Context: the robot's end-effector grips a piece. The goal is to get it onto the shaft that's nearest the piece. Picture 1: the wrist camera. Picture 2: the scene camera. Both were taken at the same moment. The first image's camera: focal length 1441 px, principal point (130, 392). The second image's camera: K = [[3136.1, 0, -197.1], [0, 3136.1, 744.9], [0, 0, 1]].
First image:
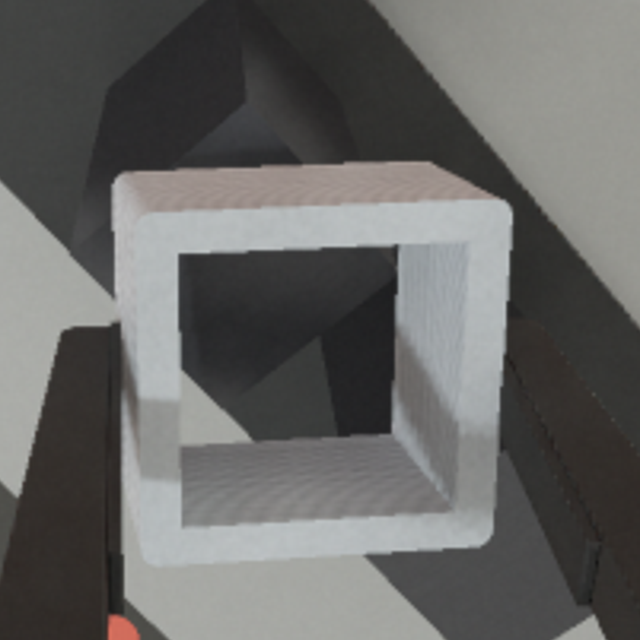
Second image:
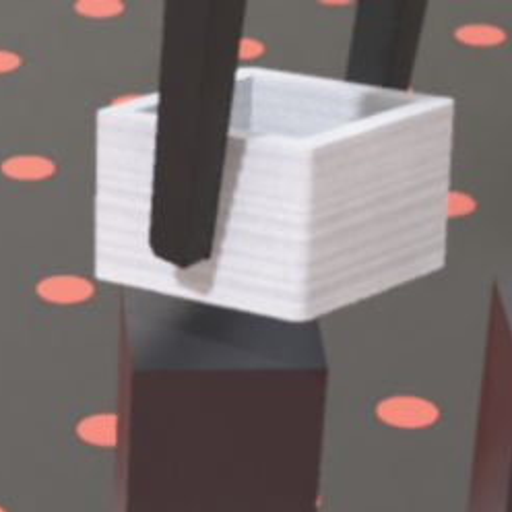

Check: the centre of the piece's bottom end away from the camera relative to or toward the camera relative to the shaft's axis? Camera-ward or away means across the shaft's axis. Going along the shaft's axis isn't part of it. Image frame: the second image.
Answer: away

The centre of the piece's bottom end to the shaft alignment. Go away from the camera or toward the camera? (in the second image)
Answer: toward

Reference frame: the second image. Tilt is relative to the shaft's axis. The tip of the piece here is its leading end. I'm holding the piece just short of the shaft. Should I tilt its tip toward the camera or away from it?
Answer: Away from the camera.

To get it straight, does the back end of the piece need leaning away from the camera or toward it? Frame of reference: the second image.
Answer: Toward the camera

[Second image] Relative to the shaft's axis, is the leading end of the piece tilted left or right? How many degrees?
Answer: right, 2°

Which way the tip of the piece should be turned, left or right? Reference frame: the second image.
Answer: It should be turned to the left.

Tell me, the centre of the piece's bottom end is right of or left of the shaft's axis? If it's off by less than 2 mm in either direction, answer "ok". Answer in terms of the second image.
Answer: right

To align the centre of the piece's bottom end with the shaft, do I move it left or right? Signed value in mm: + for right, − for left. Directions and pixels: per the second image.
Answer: -5

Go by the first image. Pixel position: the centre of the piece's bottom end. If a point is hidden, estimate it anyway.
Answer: (275, 324)

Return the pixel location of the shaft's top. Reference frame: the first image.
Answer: (233, 263)

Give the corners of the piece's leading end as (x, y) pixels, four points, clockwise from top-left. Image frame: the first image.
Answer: (112, 172), (437, 159), (424, 464), (119, 481)

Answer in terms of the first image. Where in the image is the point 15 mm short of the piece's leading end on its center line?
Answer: (309, 370)

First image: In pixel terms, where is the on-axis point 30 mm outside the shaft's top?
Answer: (242, 397)

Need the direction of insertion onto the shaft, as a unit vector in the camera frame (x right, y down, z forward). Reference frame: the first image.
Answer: [0.04, -0.44, 0.90]

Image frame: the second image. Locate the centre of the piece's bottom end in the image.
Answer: (269, 272)

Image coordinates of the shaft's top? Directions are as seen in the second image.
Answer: (222, 322)

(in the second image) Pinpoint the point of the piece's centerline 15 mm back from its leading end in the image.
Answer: (274, 148)

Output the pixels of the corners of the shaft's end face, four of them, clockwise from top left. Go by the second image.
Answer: (121, 279), (308, 277), (328, 368), (131, 370)

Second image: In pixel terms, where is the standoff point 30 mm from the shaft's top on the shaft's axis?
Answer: (235, 90)

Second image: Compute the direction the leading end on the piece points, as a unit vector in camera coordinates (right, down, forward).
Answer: [0.03, 0.91, 0.41]

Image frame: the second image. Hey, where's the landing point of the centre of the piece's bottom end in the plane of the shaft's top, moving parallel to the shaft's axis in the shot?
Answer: (266, 320)

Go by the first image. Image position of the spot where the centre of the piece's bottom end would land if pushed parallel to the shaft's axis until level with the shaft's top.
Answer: (271, 298)
